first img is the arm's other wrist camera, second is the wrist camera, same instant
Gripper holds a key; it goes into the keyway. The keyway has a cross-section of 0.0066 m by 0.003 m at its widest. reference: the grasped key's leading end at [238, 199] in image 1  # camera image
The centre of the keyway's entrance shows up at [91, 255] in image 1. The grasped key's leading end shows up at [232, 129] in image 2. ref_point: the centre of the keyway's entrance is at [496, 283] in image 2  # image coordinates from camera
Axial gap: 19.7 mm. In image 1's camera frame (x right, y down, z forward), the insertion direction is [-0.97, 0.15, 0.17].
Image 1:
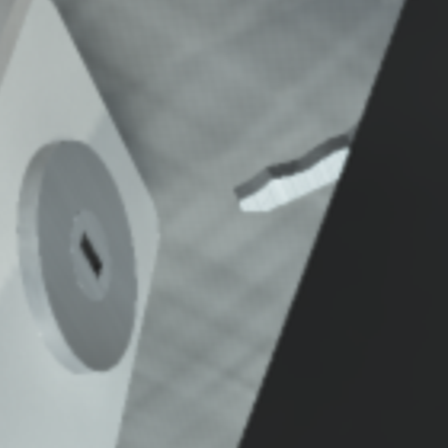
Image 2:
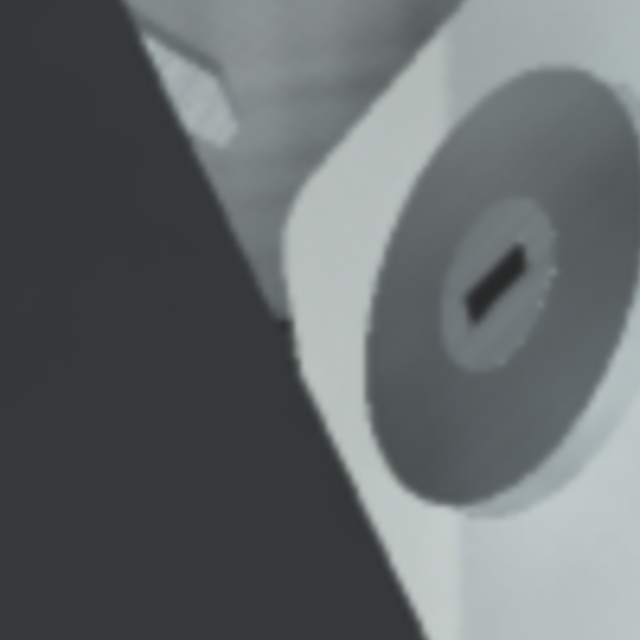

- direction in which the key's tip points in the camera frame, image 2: [0.85, 0.52, -0.03]
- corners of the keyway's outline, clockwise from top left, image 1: [83, 230], [102, 263], [98, 280], [79, 246]
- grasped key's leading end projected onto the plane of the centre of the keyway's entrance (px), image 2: [478, 216]
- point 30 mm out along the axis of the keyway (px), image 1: [309, 222]
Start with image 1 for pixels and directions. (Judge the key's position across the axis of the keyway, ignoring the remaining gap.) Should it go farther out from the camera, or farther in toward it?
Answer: Farther in toward the camera, 4.5 mm.
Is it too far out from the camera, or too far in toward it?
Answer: Too far out from the camera, 4.5 mm.
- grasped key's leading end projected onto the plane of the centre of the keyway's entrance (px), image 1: [99, 220]
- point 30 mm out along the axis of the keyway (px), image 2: [105, 148]
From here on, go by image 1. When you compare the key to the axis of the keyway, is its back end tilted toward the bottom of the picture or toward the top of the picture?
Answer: up
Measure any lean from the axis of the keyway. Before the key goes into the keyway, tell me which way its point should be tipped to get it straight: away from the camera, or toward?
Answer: Away
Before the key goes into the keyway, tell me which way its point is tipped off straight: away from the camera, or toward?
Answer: Toward
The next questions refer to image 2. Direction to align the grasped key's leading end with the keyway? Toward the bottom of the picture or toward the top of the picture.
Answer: down
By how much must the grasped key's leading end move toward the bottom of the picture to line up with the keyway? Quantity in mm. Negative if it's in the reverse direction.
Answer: 3.9
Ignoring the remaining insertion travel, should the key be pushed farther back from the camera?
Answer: No.
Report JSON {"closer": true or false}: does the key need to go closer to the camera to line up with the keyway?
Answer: {"closer": true}
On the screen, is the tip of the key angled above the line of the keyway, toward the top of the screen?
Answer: No
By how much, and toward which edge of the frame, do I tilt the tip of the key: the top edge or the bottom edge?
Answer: 12.3° toward the top edge
